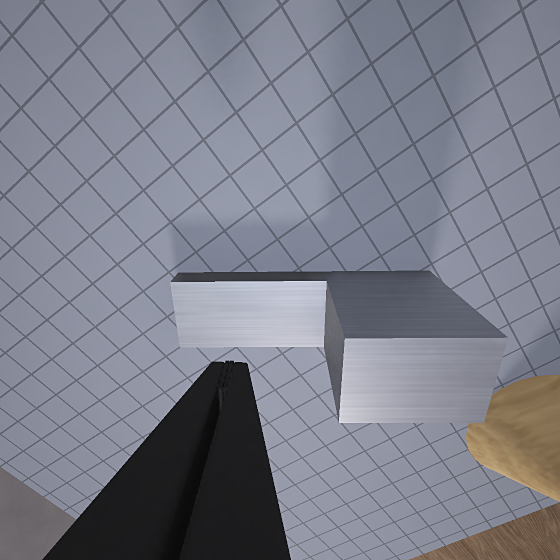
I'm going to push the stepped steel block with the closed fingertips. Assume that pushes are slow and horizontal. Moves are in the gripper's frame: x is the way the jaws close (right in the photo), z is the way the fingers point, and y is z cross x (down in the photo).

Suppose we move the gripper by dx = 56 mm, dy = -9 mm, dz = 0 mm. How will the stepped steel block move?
It slides along with almost no turn.

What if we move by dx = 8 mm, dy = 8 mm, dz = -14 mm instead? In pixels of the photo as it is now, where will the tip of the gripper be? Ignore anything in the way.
(247, 424)

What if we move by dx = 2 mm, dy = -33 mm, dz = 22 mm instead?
(241, 276)

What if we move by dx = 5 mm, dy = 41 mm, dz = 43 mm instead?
(255, 388)

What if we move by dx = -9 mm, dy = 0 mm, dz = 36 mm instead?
(222, 329)

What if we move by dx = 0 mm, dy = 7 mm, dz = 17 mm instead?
(237, 365)

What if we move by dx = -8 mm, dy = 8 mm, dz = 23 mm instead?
(221, 359)

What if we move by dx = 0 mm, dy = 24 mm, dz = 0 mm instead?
(232, 425)

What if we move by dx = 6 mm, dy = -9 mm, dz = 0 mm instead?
(247, 358)
